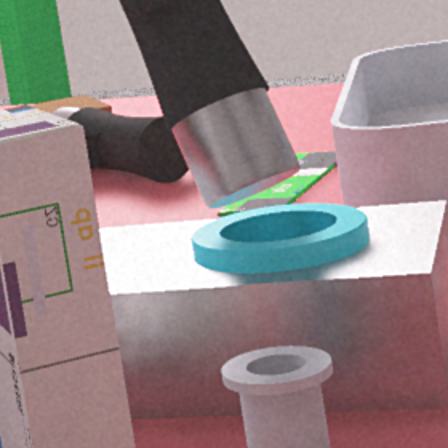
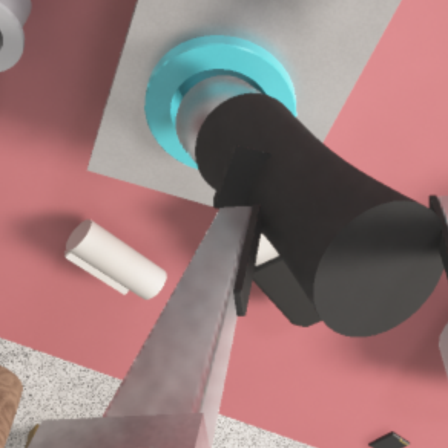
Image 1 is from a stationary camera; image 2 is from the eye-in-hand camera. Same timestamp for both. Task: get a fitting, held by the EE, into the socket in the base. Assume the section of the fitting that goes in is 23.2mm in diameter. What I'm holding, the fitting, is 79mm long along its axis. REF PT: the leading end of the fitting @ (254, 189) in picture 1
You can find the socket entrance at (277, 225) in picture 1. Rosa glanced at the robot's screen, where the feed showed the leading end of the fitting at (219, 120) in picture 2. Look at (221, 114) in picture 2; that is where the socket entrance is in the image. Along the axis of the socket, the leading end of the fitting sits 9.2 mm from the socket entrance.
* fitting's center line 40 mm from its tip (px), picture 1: (182, 30)
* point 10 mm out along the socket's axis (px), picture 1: (271, 182)
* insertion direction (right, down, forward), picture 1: [0.16, 0.98, 0.07]
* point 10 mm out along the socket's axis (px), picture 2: (221, 135)
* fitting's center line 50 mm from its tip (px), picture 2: (306, 200)
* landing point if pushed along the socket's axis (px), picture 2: (220, 101)
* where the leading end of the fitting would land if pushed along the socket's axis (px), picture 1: (260, 229)
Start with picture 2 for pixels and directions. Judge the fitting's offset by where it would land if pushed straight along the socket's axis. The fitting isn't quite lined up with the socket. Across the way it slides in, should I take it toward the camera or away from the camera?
away
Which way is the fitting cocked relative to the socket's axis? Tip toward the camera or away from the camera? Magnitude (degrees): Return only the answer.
away, 14 degrees
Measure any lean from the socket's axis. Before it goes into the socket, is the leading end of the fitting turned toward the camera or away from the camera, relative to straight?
away
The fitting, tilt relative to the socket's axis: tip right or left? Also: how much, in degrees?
left, 20 degrees
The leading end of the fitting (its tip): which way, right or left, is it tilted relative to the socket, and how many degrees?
Left, 20°
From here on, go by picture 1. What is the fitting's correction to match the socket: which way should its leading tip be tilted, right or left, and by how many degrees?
Left, 16 degrees
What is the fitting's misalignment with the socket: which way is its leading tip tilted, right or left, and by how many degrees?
Right, 16 degrees
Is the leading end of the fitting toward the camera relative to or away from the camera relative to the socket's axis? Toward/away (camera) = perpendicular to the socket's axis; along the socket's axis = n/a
toward
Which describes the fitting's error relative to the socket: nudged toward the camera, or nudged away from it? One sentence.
It's nudged toward the camera.
